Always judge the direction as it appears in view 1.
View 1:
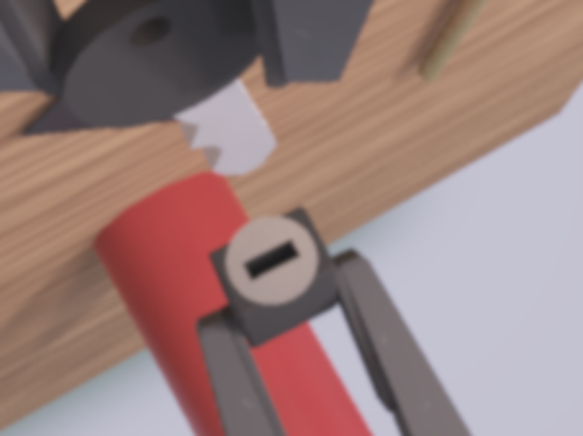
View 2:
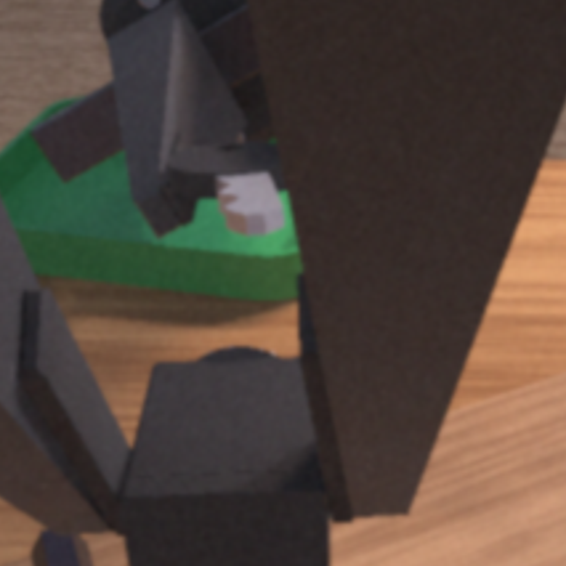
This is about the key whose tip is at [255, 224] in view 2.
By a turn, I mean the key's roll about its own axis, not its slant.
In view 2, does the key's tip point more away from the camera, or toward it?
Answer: Toward
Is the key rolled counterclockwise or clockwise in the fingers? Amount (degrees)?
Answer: 26° counterclockwise
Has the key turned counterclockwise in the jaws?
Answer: Yes
